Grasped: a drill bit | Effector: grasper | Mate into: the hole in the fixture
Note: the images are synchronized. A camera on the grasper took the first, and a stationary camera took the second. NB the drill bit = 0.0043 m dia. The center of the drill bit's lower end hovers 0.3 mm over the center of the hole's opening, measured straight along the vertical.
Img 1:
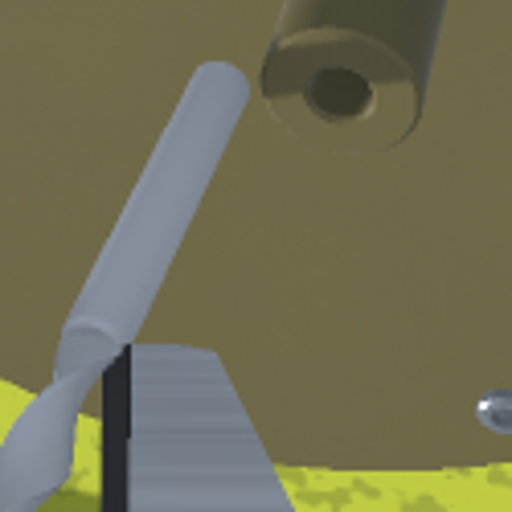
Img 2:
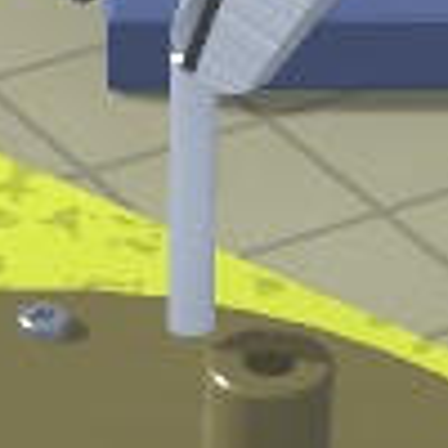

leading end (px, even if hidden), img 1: (222, 82)
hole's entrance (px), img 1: (339, 96)
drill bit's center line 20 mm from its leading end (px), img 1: (134, 260)
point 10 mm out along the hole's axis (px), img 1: (312, 191)
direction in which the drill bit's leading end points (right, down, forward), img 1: [0.32, -0.49, 0.81]
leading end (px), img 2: (191, 330)
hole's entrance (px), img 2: (270, 360)
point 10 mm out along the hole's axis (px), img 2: (273, 267)
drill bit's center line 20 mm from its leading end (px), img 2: (193, 133)
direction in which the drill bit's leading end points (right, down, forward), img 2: [0.02, 0.90, 0.43]
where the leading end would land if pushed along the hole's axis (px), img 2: (191, 332)
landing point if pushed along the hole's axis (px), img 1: (223, 79)
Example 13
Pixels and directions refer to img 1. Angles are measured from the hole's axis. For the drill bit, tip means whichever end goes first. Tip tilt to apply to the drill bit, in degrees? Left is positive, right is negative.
+4°
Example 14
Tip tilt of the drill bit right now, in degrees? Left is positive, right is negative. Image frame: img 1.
-4°
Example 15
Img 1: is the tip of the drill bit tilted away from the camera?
yes
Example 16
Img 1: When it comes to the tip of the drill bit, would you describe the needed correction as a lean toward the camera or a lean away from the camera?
Toward
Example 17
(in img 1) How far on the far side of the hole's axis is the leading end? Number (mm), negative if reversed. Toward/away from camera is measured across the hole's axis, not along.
2.0
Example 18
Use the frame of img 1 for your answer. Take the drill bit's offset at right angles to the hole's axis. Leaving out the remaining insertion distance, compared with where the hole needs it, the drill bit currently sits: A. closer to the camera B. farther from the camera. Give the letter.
B
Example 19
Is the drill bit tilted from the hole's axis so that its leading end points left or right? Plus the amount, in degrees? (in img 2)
1° right
